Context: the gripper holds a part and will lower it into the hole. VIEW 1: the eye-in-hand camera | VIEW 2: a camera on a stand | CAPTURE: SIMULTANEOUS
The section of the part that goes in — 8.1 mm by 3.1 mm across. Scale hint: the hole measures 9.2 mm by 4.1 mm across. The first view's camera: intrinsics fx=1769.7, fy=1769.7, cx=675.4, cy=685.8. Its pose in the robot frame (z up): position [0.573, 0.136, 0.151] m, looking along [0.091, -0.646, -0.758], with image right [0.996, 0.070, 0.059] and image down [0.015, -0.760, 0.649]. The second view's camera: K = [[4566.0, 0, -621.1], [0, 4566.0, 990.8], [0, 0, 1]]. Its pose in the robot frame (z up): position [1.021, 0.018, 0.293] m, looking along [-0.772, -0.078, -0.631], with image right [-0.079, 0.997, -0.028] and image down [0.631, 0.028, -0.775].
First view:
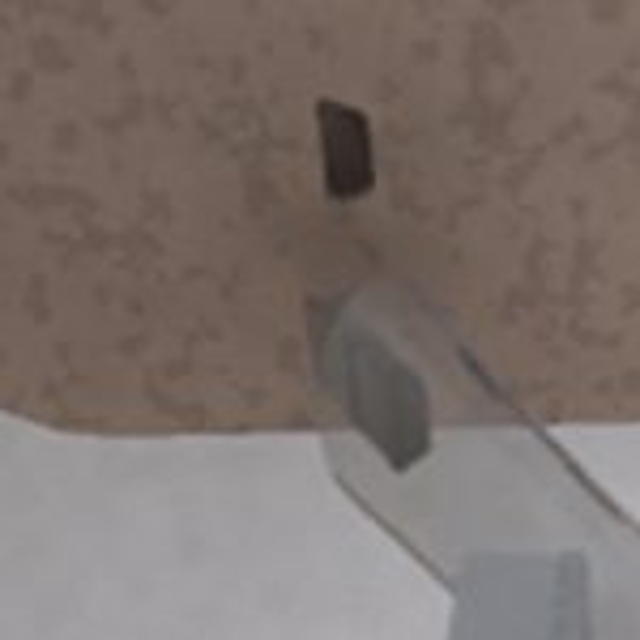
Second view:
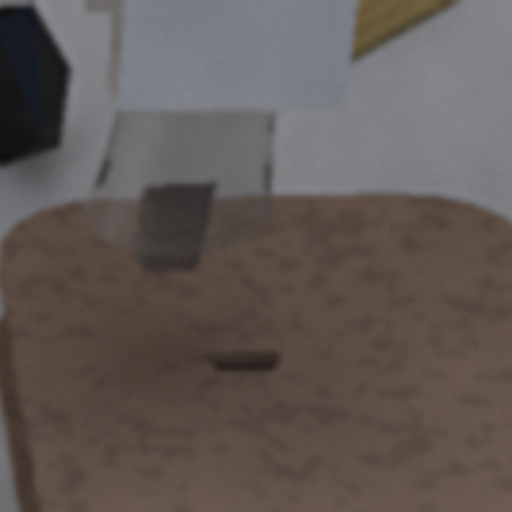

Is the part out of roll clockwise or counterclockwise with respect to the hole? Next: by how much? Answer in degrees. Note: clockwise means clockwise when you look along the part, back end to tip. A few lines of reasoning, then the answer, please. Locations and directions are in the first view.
Across its tip, its midline runs from [307, 340] to [343, 329]
Matched to the hole, that would run from [307, 340] to [343, 329]
So it's rolled about 0°
Answer: 0 degrees

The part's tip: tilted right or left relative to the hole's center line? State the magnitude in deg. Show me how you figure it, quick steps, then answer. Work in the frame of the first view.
Tip at [325, 334]
30 mm back along its center line: [515, 532]
If it were straight, that would be at [283, 561]
The difference has a component of 223.8 px right
At about 15.04 px/mm, that's 223.8 / 15.04 = 14.9 mm
Its back end leans asin(14.9 / 30) = 30° that way, so its tip points left
Answer: 30 degrees left

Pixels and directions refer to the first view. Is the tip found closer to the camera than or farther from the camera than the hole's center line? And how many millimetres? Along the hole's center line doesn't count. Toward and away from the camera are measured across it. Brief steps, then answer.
The first view: tip at [325, 334], hole at [346, 153]
The second view: tip at [169, 260], hole at [243, 361]
Let g be the gap along the axis, d the offset away from the first view's camera, and s the offset to the right in the first view
s ≈ 0.9 mm
In the first view it looks 13.9 mm out along the axis: 0.42 g + 0.91 d - 0.01 s = 13.9
In the second view it looks 10.7 mm out along the axis: 0.86 g + 0.05 d - 0.51 s = 10.7
Solving: g = 12.4 mm, d = 9.6 mm
Answer: 9.6 mm farther
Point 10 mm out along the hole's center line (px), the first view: [336, 208]
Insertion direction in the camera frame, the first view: [-0.06, -0.65, 0.76]
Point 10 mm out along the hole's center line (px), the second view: [251, 286]
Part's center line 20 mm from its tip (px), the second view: [185, 170]
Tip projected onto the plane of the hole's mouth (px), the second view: [160, 355]
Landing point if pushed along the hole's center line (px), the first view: [338, 260]

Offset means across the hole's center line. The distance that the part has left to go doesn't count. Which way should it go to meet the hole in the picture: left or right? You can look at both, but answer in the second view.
Right

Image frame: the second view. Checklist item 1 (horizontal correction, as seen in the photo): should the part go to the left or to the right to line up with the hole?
Right
